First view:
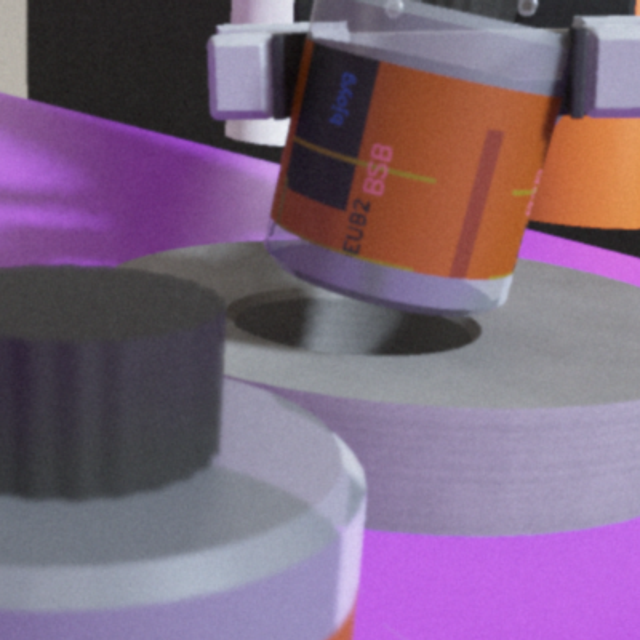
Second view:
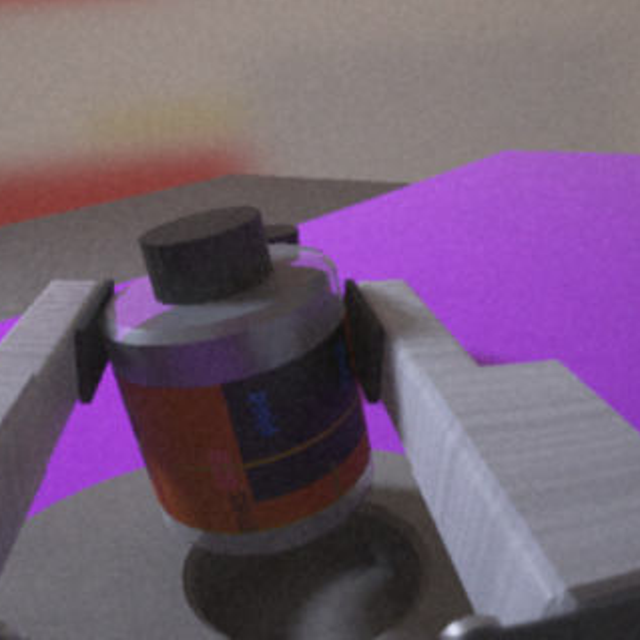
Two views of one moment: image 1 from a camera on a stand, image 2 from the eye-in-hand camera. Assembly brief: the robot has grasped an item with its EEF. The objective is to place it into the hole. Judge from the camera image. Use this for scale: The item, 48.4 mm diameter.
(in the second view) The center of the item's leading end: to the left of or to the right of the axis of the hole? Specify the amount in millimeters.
7.4 mm left
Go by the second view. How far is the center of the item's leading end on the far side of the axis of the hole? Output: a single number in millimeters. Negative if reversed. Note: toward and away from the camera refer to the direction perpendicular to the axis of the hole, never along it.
+13.6
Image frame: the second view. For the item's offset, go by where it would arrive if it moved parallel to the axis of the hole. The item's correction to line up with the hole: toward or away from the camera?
Toward
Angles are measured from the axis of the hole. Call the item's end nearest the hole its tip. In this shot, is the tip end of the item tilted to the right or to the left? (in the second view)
It's tilted to the right.
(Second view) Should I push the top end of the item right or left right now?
Right
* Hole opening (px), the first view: (353, 318)
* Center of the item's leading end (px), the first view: (382, 278)
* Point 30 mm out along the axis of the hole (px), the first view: (364, 176)
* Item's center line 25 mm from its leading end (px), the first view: (413, 152)
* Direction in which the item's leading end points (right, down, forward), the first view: [-0.21, 0.92, 0.32]
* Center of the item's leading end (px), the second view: (268, 489)
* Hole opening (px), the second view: (306, 565)
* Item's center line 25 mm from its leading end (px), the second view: (244, 397)
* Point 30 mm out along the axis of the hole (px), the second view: (302, 456)
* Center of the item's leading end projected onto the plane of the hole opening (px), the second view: (271, 529)
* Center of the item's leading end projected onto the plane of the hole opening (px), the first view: (377, 338)
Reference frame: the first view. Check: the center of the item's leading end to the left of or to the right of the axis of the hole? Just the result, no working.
Right
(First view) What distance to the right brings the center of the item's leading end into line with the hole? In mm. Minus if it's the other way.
-5.3
